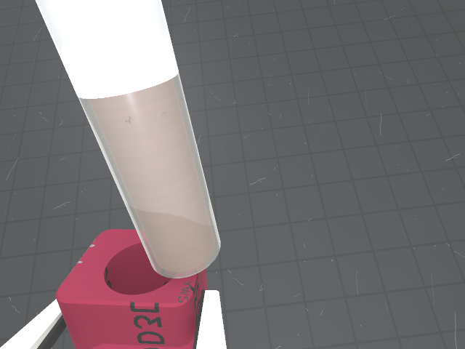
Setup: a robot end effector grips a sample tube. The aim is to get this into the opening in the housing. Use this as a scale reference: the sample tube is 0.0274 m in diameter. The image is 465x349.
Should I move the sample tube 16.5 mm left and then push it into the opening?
Not yet. Swing the sample tube's back end 10° right and 3° away from the camera, pivoting on its tip. Then make that move, and slide it straight in.

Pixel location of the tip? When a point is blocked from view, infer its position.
[186, 251]

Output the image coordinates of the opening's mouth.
[143, 265]

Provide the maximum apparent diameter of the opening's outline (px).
79

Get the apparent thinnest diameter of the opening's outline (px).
50

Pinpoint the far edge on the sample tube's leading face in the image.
[181, 231]

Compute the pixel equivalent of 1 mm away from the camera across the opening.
1.8

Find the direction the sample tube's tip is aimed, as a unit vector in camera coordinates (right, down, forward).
[0.16, 0.84, 0.51]

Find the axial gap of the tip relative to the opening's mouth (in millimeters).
2.9

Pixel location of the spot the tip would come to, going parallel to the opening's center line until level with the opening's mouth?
[187, 256]
